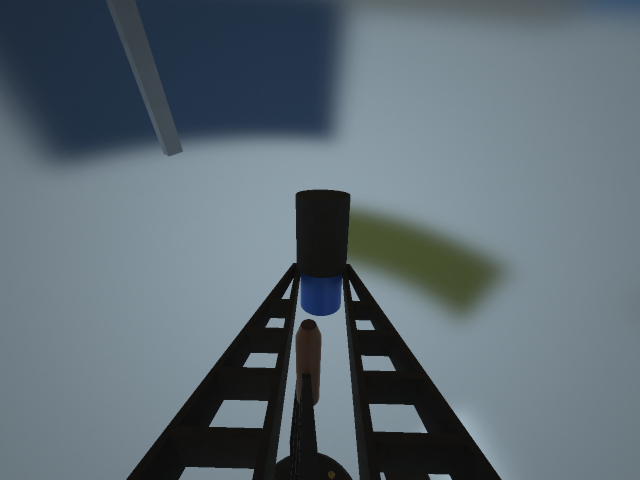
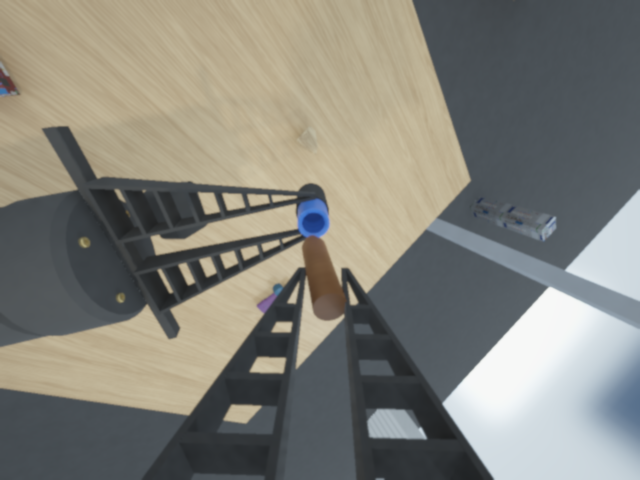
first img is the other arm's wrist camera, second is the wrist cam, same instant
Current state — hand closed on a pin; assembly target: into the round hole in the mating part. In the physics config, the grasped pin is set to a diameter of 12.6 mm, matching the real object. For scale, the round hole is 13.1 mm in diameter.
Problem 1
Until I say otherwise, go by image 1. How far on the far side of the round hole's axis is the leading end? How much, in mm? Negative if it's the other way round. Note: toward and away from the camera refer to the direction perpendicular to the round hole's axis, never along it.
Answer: -2.0

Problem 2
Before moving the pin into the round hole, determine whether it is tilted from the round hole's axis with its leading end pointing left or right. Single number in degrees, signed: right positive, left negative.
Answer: 0

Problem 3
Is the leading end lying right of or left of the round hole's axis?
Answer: Left

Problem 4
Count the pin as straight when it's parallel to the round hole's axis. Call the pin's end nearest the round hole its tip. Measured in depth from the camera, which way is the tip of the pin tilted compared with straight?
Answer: Toward the camera
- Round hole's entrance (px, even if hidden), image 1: [320, 304]
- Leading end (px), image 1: [308, 324]
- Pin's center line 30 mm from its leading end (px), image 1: [308, 368]
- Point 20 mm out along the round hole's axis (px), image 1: [319, 338]
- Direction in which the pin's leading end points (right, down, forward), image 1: [0.02, -0.90, -0.43]
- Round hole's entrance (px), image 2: [313, 224]
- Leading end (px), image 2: [312, 241]
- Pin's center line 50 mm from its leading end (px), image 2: [328, 302]
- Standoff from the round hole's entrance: 10.1 mm
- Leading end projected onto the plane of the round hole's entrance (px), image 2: [311, 233]
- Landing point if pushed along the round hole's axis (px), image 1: [308, 306]
